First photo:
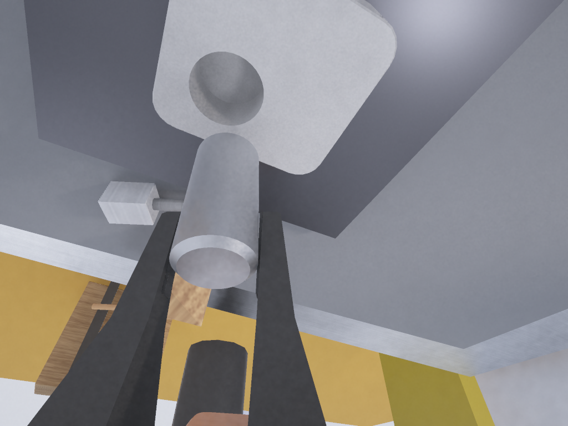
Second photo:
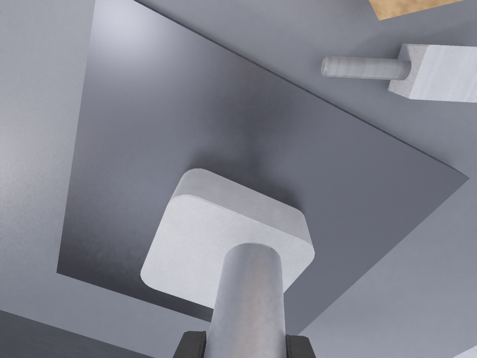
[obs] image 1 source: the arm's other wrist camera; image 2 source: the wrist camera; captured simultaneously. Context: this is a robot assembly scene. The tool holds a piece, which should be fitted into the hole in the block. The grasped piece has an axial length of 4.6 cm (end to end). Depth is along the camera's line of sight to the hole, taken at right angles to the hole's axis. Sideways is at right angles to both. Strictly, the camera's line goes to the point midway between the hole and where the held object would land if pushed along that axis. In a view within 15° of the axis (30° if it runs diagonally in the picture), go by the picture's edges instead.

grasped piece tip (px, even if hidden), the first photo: x=228, y=156
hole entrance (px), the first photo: x=226, y=91
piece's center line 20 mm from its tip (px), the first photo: x=223, y=195
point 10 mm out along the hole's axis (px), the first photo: x=222, y=105
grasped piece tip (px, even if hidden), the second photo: x=252, y=260
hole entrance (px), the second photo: x=252, y=263
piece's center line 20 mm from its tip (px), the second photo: x=248, y=313
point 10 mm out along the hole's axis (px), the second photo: x=252, y=282
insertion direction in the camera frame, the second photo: [0.05, -0.49, 0.87]
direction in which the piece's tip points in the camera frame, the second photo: [0.11, -0.49, 0.86]
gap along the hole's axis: 13.8 mm
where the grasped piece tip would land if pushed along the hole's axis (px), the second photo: x=252, y=234
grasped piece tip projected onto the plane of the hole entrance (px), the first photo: x=233, y=135
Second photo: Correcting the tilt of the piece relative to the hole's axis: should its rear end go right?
yes
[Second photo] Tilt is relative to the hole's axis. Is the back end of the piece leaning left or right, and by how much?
Left, 3°
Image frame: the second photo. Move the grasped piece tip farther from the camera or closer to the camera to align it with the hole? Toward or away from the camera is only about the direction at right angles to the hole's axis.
farther
